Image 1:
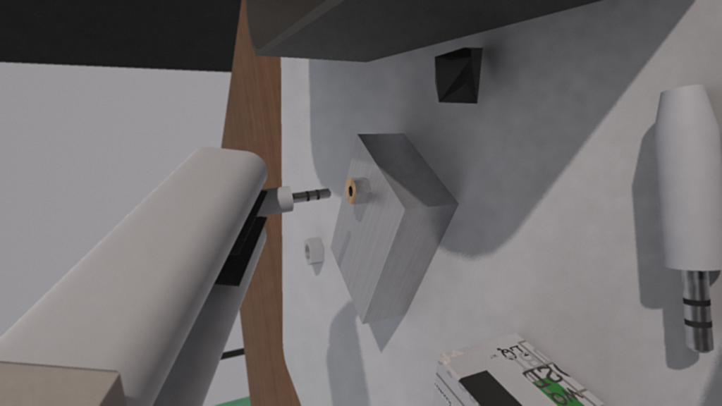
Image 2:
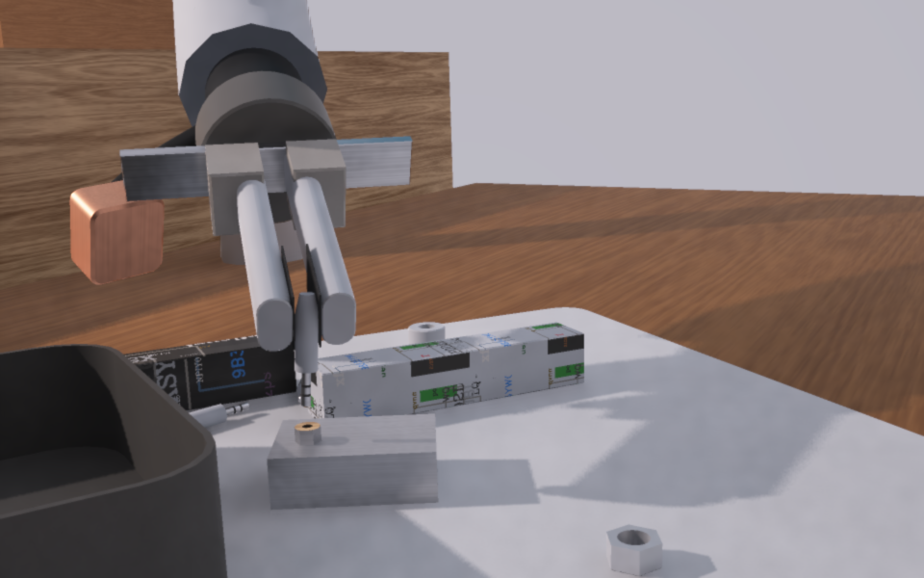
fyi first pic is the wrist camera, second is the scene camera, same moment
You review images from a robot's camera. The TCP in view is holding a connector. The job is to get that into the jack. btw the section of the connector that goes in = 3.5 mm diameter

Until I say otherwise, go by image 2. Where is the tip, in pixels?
(306, 406)
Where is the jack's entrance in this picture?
(307, 426)
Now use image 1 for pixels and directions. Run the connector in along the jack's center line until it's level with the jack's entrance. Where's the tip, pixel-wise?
(350, 191)
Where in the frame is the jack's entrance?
(350, 191)
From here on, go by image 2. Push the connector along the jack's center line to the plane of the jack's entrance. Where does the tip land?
(307, 426)
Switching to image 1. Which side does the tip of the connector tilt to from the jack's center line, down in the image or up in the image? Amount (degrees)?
4° up
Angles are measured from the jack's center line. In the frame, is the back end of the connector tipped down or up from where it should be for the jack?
down
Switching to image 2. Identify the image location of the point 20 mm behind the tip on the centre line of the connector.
(306, 354)
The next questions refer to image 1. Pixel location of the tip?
(329, 192)
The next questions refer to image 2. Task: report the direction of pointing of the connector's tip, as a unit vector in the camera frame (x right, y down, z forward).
[-0.04, 0.98, 0.19]
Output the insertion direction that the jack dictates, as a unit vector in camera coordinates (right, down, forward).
[0.03, 0.98, 0.21]
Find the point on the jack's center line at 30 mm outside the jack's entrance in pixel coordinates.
(302, 349)
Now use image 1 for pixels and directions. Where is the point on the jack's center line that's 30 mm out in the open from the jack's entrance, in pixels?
(265, 197)
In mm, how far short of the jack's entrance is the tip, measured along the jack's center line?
7.8 mm
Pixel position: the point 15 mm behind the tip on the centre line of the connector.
(287, 199)
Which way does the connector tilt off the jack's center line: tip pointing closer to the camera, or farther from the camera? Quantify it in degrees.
2° closer
